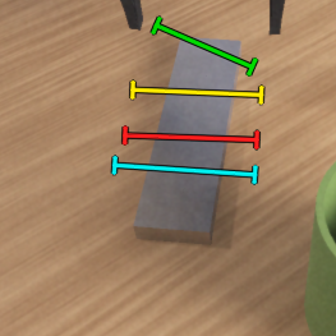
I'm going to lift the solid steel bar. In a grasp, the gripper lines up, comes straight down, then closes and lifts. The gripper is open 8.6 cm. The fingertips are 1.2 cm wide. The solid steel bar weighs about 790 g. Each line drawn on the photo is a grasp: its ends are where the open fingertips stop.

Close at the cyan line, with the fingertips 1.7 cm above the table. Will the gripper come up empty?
Yes
